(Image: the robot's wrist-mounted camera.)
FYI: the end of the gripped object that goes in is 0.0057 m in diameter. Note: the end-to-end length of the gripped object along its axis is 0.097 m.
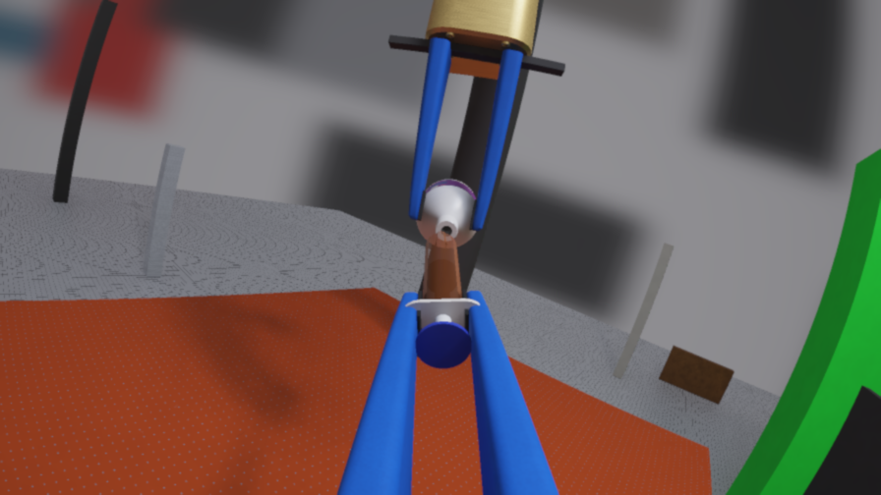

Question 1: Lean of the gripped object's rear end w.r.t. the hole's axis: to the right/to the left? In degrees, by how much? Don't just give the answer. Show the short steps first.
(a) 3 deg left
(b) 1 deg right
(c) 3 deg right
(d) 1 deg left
Leading end at (440, 235)
50 mm back along its center line: (441, 279)
If it were straight, that would be at (436, 266)
The difference has a component of 5.3 px to the right
At about 2.42 px/mm, that's 5.3 / 2.42 = 2.2 mm
Its rear end leans asin(2.2 / 50) = 3° that way, so its leading end points to the left
So: c
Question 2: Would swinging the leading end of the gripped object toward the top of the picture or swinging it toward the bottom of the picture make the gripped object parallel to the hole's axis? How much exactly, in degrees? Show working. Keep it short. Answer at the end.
Leading end at (440, 235)
50 mm back along its center line: (441, 279)
If it were straight, that would be at (436, 266)
The difference has a component of 13.6 px toward the bottom of the picture
At about 2.27 px/mm, that's 13.6 / 2.27 = 6.0 mm
Its rear end leans asin(6.0 / 50) = 7° that way, so its leading end points toward the top of the picture
So: 7 deg down
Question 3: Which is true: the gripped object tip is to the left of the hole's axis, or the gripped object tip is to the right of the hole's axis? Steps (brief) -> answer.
Leading end at (440, 235), hole at (446, 231)
Gap along the axis ≈ 10.4 mm
Pushed straight in, it lands at (441, 230)
Its miss has a component of 5.1 px to the left
Scale that way ≈ 1.84 px/mm
Offset = 5.1 / 1.84 = 2.8 mm
So: left
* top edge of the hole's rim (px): (446, 225)
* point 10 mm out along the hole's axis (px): (446, 235)
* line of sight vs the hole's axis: 14 deg
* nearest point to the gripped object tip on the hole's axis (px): (446, 236)
